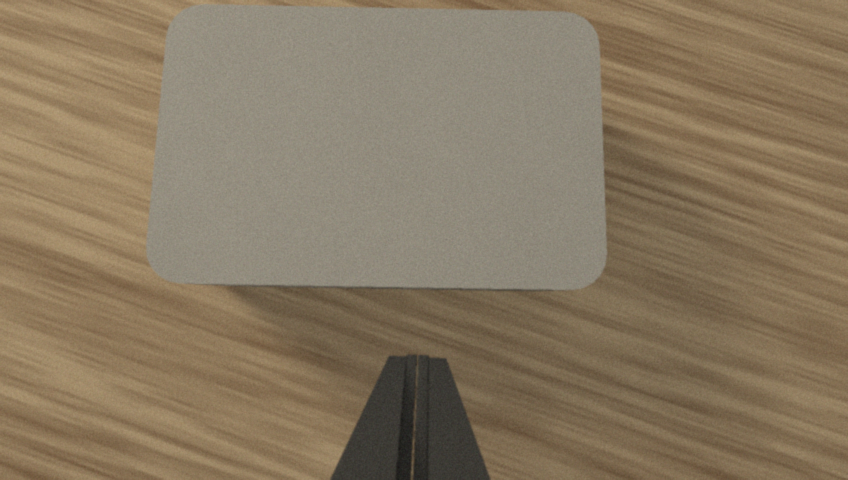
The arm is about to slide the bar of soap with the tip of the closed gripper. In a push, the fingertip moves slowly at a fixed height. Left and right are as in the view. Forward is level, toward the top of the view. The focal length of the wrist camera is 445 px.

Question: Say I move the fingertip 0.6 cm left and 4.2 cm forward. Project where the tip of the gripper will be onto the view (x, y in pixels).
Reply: (387, 174)

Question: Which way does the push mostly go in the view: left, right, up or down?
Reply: up

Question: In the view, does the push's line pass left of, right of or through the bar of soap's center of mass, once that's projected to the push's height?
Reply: Through it

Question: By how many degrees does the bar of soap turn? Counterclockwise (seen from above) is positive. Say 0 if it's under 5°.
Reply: 0

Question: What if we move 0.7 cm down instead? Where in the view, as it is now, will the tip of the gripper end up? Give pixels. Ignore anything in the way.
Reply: (417, 367)

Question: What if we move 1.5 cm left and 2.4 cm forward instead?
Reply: (348, 257)
